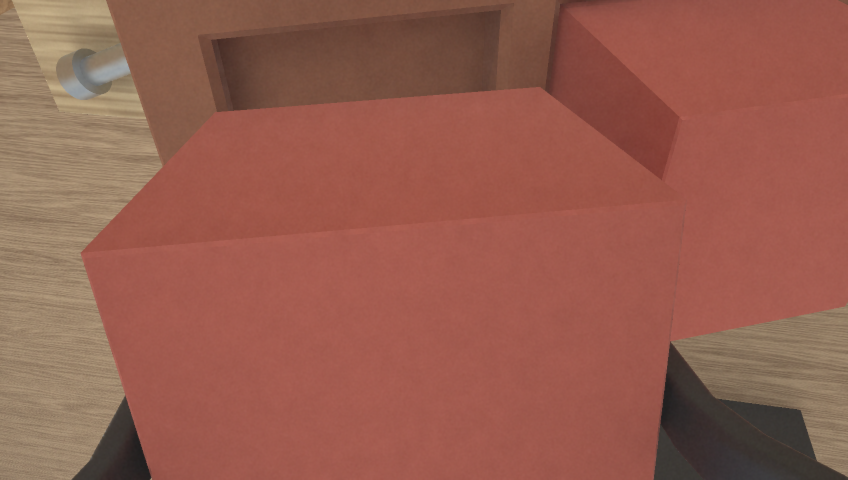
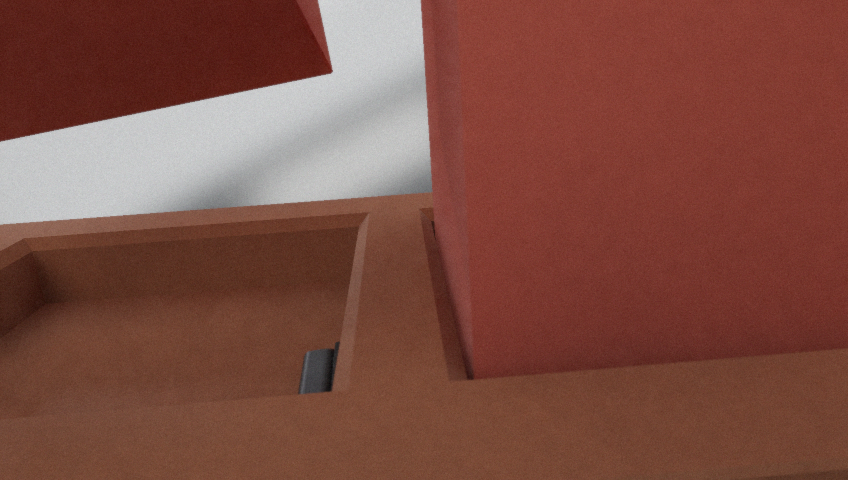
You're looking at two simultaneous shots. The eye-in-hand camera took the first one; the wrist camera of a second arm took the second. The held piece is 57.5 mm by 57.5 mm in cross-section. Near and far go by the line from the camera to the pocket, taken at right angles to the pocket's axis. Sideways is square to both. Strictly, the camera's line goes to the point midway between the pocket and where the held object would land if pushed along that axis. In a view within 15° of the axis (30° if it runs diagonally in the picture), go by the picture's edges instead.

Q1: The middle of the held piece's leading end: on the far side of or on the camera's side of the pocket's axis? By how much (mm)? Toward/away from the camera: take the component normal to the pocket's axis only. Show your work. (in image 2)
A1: Image 2: leading end at (63, 63), pocket at (131, 288)
Image 1: leading end at (392, 245), pocket at (372, 153)
Let g be the gap along the axis, d the offset away from image 2's camera, and s the offset to the right in image 2
s ≈ -2.1 mm
In image 2 it looks 27.7 mm out along the axis: 0.95 g + 0.31 d = 27.7
In image 1 it looks 18.3 mm out along the axis: 0.55 g - 0.81 d - 0.21 s = 18.3
Solving: g = 29.8 mm, d = -1.8 mm
Answer: Camera's side, 1.8 mm
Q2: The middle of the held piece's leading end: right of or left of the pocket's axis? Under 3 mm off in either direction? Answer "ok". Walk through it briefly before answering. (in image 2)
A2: Leading end at (63, 63), pocket at (131, 288)
Gap along the axis ≈ 29.7 mm
Pushed straight in, it lands at (116, 296)
Its miss has a component of 17.0 px left
Scale that way ≈ 8.29 px/mm
Offset = 17.0 / 8.29 = 2.1 mm
Answer: ok
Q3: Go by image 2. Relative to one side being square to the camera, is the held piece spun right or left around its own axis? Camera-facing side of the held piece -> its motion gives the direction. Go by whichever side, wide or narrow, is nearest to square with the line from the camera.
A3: Left
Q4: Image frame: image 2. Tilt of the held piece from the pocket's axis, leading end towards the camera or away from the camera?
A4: Towards
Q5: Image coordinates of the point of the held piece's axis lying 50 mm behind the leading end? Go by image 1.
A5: (407, 413)
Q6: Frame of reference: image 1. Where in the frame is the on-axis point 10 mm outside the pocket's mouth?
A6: (380, 177)
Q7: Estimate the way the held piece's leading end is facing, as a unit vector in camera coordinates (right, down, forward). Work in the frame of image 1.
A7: [-0.08, -0.41, 0.91]
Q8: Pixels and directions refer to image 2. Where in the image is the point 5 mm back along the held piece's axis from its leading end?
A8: (53, 21)
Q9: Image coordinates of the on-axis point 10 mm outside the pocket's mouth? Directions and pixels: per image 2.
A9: (116, 217)
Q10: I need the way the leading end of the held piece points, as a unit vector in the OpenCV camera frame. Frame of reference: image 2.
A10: [0.20, 0.98, 0.02]
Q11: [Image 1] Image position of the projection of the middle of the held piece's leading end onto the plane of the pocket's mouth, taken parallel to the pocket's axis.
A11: (368, 162)
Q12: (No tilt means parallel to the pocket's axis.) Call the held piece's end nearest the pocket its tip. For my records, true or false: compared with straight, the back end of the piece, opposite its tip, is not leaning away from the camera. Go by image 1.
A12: True
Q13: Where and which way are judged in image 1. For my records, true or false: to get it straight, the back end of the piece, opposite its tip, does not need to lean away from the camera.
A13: False
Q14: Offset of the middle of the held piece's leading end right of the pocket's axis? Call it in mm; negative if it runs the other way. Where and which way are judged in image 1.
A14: -1.5
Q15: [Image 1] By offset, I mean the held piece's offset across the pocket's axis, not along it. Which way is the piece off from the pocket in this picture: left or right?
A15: left
